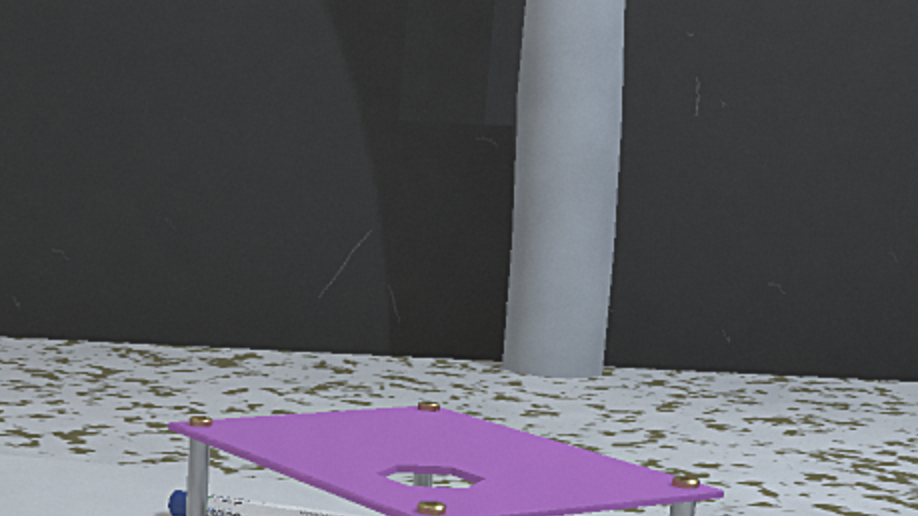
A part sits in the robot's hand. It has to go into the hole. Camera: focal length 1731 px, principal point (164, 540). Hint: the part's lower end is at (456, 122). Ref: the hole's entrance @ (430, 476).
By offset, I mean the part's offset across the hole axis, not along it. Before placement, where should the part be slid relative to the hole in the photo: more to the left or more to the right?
It should be slid more to the right.

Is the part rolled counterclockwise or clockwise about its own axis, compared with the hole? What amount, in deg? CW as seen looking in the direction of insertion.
10.5° clockwise
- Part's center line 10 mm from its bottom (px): (460, 69)
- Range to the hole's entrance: 36.4 cm
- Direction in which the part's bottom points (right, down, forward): [-0.04, 0.97, 0.26]
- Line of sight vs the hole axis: 77.7°

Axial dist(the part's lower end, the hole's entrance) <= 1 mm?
No
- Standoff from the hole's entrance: 71 mm
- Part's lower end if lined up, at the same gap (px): (460, 122)
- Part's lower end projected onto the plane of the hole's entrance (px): (426, 476)
